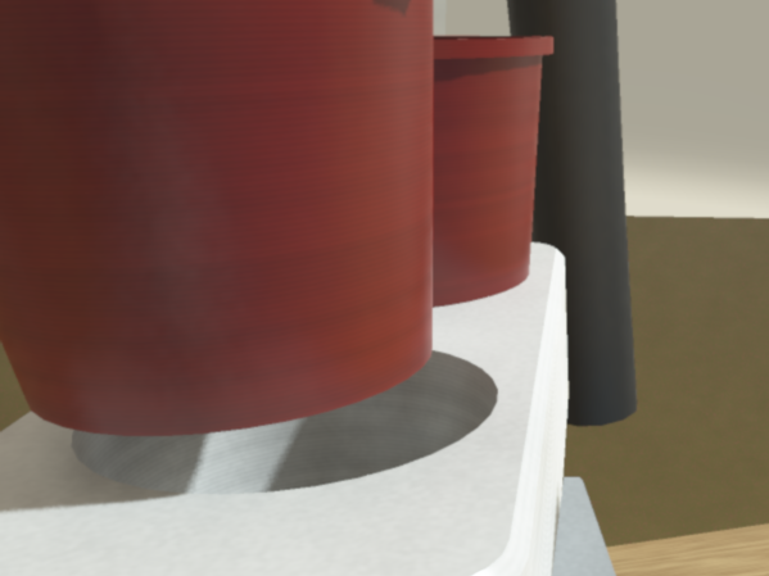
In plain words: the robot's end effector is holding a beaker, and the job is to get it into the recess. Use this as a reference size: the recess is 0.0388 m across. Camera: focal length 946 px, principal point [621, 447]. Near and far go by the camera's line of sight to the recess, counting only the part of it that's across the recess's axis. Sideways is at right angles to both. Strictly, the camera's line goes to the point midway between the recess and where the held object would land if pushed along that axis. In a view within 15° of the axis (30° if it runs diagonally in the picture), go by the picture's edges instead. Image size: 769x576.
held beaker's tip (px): [242, 361]
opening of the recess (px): [297, 403]
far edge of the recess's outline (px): [284, 346]
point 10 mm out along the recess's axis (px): [281, 303]
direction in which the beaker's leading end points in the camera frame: [0.02, 0.91, 0.41]
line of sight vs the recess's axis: 70 deg
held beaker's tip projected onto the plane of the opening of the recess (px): [251, 416]

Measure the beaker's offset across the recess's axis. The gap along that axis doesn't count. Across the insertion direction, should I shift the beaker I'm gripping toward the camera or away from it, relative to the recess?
I should shift it away from the camera.

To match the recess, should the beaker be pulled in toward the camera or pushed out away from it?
Pushed out

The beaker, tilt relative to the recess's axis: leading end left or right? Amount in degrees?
1 deg right
